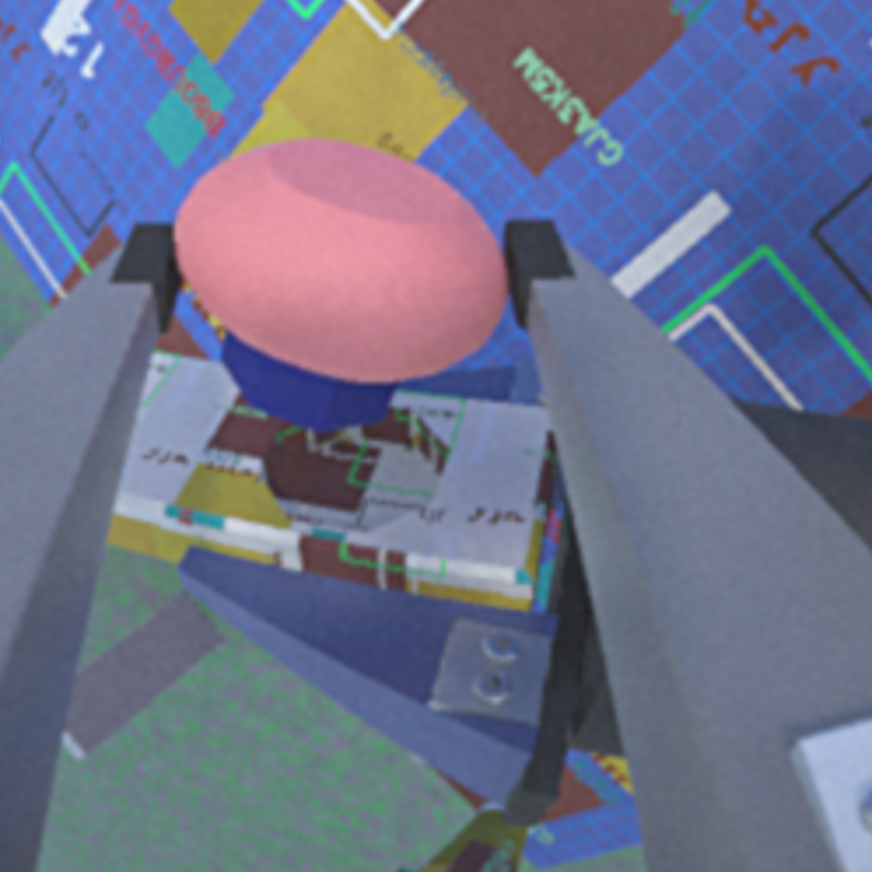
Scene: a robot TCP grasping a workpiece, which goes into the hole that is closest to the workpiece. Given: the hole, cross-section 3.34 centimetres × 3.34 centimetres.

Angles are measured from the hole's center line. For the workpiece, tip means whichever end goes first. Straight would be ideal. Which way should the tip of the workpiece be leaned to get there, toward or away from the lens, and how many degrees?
Away from the lens, 3°
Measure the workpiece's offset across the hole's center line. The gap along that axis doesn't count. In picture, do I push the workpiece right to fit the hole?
Yes
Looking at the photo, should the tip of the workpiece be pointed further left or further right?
It should be pointed further right.
